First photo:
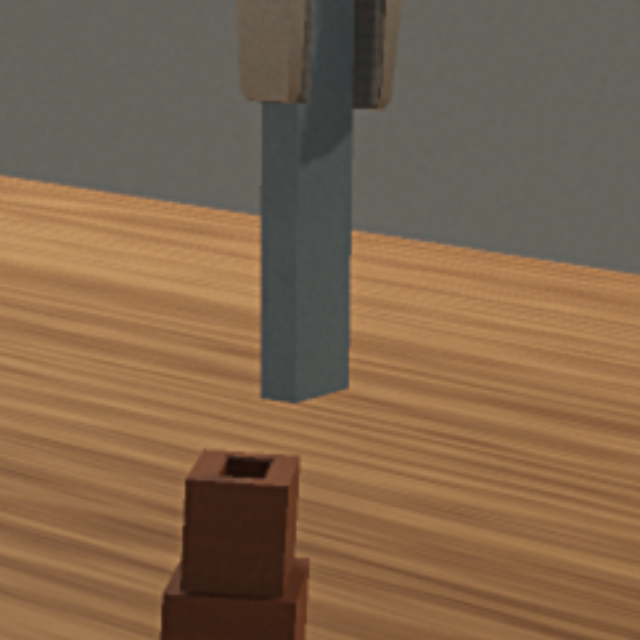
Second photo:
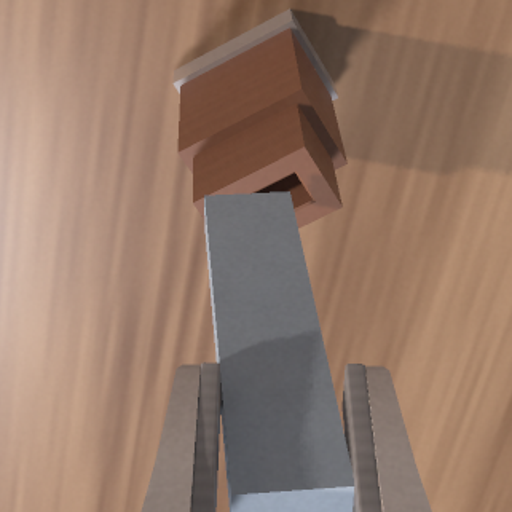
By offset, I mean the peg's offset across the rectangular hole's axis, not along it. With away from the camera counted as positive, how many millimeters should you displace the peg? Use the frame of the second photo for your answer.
6.6 mm

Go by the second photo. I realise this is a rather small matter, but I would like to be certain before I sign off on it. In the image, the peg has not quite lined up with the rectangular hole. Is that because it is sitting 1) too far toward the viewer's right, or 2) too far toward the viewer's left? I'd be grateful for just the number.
2

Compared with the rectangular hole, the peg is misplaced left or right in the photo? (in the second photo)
Left

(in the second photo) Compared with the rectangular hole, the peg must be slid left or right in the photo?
Right

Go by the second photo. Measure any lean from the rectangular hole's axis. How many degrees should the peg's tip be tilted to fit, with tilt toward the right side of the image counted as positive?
2.8°

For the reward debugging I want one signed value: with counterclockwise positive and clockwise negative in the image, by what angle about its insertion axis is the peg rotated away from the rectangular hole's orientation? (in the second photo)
-29.9°

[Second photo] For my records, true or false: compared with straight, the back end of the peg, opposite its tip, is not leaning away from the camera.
False

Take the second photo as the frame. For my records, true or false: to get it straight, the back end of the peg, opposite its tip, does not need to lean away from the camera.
True
